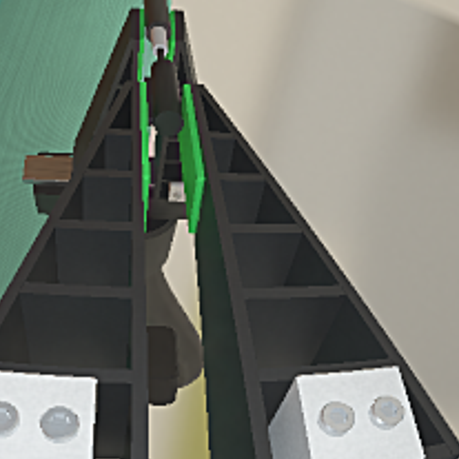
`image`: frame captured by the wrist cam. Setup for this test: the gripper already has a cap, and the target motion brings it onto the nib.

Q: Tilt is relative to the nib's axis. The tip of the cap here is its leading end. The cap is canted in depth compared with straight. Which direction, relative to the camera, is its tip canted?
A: Away from the camera
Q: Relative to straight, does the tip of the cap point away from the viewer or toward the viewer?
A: away
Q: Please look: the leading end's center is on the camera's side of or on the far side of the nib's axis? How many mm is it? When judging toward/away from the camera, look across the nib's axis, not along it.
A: Camera's side, 4 mm
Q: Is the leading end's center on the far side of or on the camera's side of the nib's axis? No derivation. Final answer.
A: Camera's side
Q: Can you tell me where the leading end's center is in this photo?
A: [163, 69]
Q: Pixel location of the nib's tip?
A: [161, 63]
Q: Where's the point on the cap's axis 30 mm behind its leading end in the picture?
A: [168, 118]
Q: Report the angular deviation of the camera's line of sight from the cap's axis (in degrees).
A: 27 degrees
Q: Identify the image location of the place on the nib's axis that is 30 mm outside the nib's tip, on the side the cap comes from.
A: [165, 111]
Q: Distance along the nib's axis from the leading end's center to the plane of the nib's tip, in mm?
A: 11 mm
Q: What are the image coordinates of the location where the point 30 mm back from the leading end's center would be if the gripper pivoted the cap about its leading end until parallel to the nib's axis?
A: [168, 122]
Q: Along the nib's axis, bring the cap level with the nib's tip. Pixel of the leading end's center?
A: [161, 53]
